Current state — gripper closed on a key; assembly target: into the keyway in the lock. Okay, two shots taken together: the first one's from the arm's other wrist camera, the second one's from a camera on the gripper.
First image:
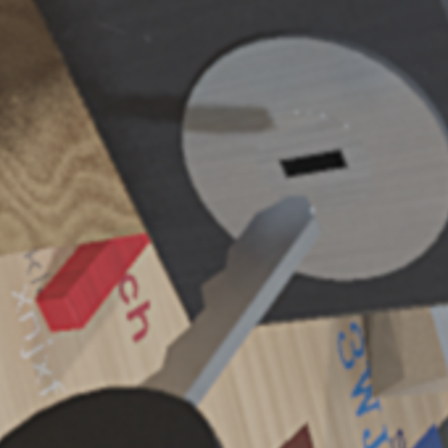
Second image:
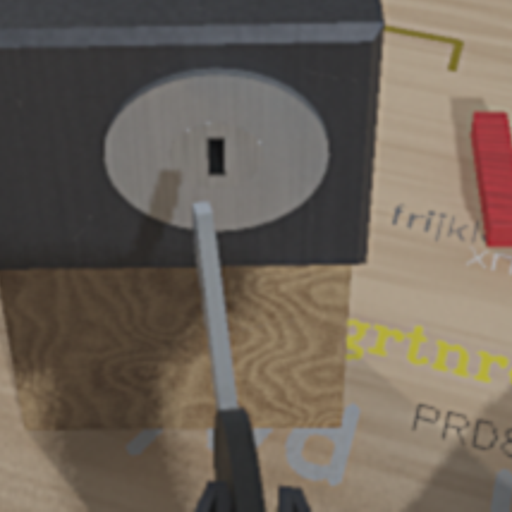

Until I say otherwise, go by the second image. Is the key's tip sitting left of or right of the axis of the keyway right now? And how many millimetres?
2.2 mm left
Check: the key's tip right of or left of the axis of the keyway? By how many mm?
2.2 mm left
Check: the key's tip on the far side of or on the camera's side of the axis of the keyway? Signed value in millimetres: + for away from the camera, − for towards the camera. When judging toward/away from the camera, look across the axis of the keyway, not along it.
-3.8
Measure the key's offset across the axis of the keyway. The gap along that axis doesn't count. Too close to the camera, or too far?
Too close.
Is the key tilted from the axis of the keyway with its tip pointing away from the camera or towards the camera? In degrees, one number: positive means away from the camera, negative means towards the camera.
-13.8
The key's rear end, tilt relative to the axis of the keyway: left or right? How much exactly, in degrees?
6.6° right
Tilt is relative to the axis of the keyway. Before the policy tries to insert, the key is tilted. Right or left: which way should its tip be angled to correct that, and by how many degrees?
Right, 6.6 degrees
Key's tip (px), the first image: (301, 203)
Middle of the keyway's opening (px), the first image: (313, 163)
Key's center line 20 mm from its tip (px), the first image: (203, 337)
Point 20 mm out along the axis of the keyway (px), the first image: (252, 266)
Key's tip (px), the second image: (200, 206)
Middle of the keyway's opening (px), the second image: (216, 156)
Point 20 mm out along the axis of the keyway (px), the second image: (217, 270)
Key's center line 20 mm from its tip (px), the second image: (218, 351)
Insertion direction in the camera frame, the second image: [0.01, -0.62, 0.79]
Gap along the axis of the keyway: 12.5 mm
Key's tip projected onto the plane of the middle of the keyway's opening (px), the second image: (200, 138)
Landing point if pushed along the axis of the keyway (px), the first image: (337, 142)
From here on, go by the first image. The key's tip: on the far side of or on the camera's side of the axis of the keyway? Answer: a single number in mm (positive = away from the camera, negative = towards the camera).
-4.3
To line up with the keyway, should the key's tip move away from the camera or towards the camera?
Away
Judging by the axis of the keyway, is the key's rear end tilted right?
No
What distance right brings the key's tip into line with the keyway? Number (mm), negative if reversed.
-1.1
